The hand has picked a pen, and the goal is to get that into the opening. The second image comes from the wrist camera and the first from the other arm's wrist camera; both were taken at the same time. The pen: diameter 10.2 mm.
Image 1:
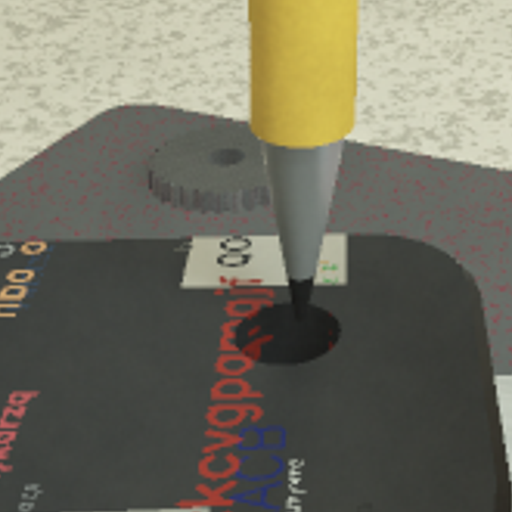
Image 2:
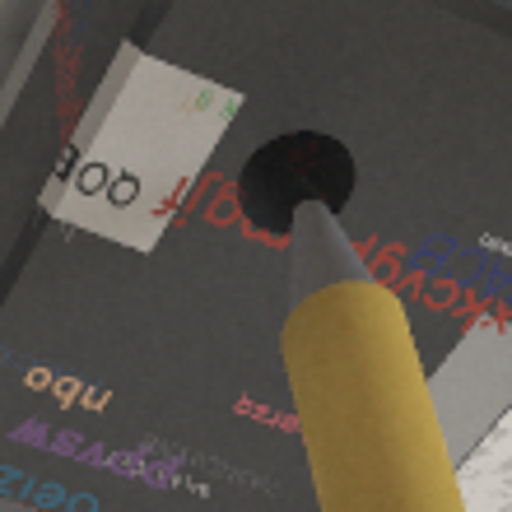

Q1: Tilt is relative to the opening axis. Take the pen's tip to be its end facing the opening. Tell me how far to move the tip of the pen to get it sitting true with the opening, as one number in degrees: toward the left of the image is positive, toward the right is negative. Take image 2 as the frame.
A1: -2°
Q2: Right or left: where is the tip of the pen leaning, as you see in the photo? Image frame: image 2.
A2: left
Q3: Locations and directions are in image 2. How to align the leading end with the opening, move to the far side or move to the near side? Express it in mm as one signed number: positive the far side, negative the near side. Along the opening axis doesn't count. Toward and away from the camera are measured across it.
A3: 1.4
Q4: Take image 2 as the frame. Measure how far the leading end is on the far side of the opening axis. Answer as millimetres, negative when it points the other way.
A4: -1.4
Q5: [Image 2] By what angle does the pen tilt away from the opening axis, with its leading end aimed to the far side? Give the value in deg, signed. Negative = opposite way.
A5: -1
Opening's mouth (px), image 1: (287, 332)
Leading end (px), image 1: (300, 318)
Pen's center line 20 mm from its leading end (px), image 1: (302, 145)
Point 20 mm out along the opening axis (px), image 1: (286, 155)
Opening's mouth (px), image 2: (296, 184)
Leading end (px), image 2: (299, 177)
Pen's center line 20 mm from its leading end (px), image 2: (337, 313)
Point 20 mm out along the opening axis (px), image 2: (322, 318)
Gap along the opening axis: 1.2 mm
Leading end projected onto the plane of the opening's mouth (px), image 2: (297, 170)
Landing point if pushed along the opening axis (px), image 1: (300, 328)
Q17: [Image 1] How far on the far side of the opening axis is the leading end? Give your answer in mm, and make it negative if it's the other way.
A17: 0.6
